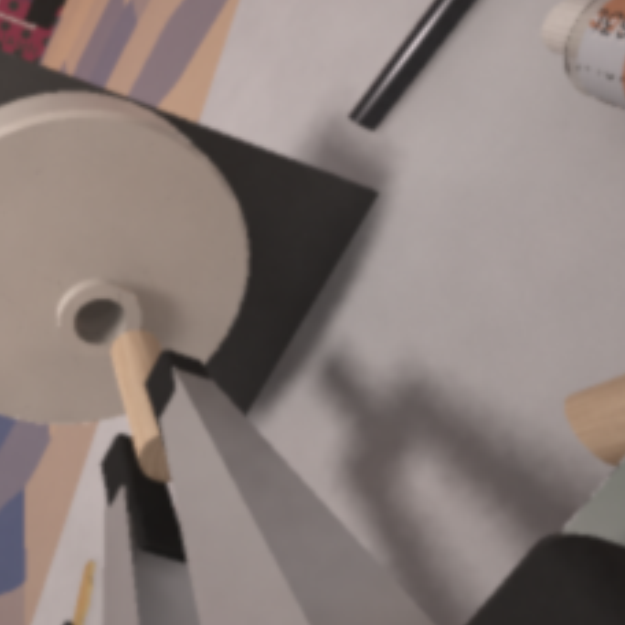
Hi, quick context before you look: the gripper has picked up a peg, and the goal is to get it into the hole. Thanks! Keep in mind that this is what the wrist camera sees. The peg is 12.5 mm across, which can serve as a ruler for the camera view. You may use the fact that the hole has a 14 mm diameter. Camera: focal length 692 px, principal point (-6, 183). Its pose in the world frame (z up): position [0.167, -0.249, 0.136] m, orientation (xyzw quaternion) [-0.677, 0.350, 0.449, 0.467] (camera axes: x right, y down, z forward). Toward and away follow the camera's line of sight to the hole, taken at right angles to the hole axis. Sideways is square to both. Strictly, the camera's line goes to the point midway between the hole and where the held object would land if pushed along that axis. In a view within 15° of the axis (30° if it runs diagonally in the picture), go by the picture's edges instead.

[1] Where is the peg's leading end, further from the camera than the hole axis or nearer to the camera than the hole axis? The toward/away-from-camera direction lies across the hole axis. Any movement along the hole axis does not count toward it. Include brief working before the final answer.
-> Leading end at (136, 351), hole at (100, 321)
Gap along the axis ≈ 9.5 mm
Pushed straight in, it lands at (127, 330)
Its miss has a component of 17.4 px further from the camera
Scale that way ≈ 3.25 px/mm
Offset = 17.4 / 3.25 = 5.4 mm
So: further
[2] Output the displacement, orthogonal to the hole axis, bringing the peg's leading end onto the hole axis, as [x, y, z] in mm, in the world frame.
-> [0.1, 0.0, 8.0]
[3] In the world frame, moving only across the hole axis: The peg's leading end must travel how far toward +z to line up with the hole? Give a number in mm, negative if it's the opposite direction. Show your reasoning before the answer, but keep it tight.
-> Move to the right ≈ -5.9 mm, along [0.67, -0.02, -0.74]
Move further from the camera ≈ -5.4 mm, along [-0.74, 0.02, -0.67]
z: -5.9 × -0.74 + -5.4 × -0.67 = 8.0 mm
So: 8.0
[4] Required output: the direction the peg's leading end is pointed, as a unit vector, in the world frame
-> [0.05, 1.00, -0.05]
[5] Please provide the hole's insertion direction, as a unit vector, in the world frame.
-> [0.03, 1.00, 0.00]
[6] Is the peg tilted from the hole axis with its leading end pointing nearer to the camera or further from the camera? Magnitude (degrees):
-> 1 degree further
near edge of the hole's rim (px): (91, 300)
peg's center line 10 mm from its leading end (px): (143, 375)
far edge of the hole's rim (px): (108, 342)
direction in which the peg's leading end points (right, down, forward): [0.01, -0.35, 0.94]
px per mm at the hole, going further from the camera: 3.3
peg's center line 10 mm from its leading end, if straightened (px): (145, 375)
